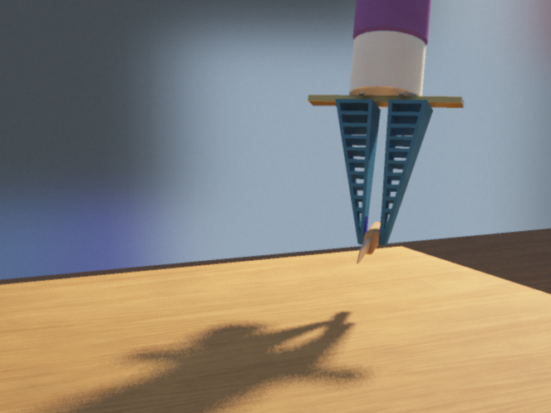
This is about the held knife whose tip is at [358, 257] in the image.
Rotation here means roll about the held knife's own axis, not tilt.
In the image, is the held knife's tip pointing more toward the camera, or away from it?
Toward
